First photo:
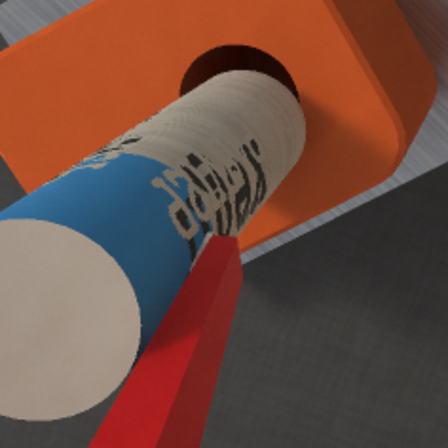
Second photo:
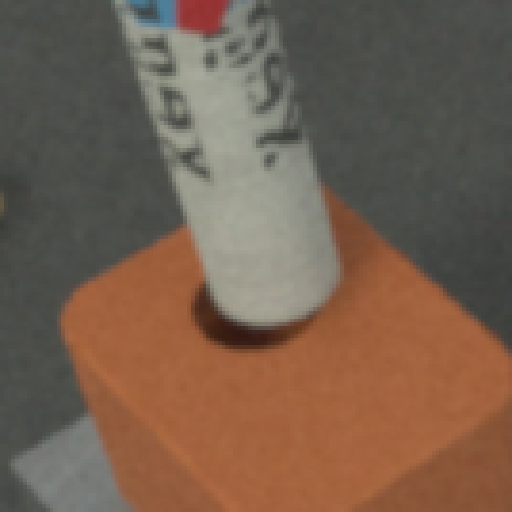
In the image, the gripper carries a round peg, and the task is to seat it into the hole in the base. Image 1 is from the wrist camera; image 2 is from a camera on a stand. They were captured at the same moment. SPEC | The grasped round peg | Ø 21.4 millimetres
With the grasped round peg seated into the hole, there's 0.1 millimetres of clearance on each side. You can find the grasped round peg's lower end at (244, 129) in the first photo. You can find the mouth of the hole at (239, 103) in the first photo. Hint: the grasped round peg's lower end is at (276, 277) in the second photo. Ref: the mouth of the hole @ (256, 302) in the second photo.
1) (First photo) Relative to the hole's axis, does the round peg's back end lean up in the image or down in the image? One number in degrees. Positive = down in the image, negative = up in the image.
-3
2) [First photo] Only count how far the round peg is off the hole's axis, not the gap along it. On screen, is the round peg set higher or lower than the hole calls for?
lower
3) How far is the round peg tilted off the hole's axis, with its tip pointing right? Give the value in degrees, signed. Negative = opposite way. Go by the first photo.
-3
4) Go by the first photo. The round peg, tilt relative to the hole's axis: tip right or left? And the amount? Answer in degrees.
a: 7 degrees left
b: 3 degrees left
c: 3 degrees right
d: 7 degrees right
b
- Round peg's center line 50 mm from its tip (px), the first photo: (154, 210)
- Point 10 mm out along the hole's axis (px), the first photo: (221, 117)
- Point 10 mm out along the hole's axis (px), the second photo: (247, 261)
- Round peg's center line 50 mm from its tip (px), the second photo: (205, 43)
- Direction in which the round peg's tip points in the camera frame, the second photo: [0.08, 0.68, 0.73]
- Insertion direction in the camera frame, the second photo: [0.01, 0.65, 0.76]
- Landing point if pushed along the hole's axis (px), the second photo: (279, 290)
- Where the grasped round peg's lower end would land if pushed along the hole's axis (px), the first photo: (250, 124)
